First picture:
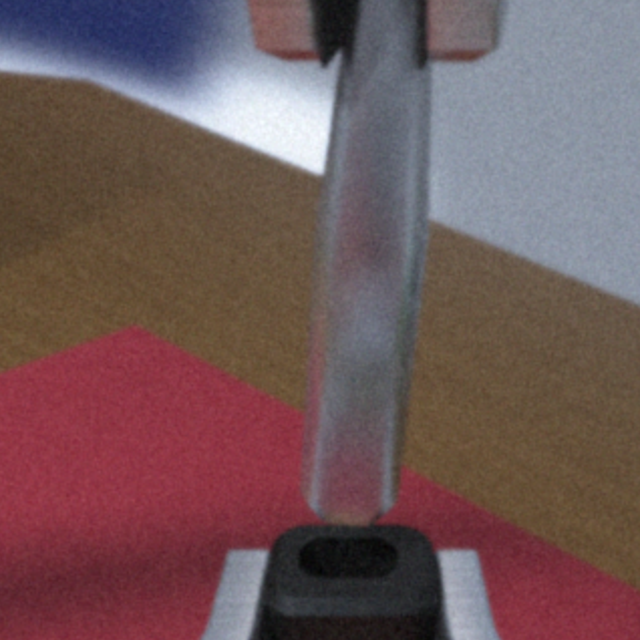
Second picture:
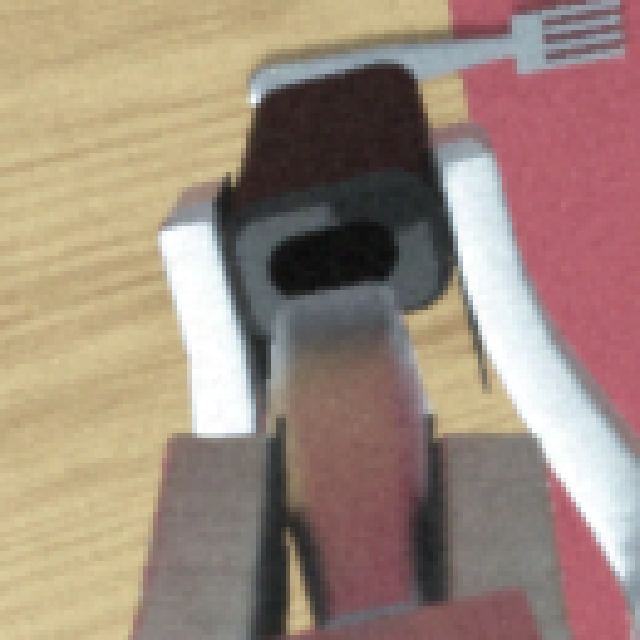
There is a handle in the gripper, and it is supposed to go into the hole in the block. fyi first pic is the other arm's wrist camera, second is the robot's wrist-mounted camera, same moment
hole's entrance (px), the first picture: (348, 557)
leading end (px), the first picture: (347, 516)
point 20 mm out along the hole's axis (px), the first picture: (346, 456)
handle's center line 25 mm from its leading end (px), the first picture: (360, 357)
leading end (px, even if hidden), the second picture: (336, 312)
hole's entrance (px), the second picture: (333, 260)
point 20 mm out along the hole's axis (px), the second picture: (330, 330)
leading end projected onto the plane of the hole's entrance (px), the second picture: (337, 277)
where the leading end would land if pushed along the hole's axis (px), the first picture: (348, 567)
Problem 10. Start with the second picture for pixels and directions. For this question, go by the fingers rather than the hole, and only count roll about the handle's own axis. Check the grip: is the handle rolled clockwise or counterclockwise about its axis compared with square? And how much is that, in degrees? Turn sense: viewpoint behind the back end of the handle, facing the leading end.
11 degrees counterclockwise
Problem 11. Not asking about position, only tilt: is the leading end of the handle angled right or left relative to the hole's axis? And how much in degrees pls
2 degrees left
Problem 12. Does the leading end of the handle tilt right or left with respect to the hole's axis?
left
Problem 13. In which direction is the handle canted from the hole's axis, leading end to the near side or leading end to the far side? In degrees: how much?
11 degrees to the far side
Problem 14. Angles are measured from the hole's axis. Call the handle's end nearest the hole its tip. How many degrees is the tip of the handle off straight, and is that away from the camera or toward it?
11°, away from the camera
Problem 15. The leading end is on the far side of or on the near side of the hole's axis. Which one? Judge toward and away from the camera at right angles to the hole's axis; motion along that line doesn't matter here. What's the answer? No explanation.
far side
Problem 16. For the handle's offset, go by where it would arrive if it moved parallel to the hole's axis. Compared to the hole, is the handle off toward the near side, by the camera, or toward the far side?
Toward the far side, 2.0 mm.
